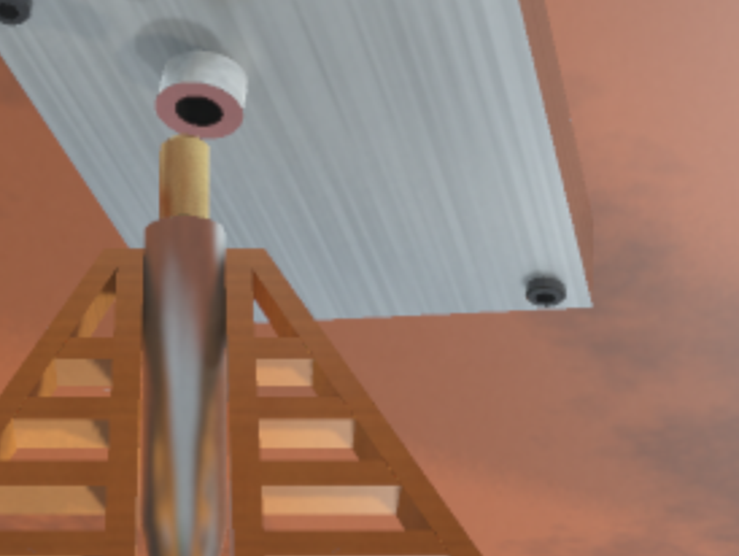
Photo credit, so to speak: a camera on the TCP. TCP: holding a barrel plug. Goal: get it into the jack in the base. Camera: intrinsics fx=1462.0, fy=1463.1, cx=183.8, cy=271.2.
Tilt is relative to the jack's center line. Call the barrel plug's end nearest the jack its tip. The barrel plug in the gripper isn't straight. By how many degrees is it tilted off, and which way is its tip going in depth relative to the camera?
10°, tip toward the camera
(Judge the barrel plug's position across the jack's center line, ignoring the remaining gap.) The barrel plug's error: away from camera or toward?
Toward the camera.
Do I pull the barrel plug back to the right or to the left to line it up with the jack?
right
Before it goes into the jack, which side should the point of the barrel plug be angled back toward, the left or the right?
It should be angled back toward the right.
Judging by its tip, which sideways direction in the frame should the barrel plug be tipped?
Right
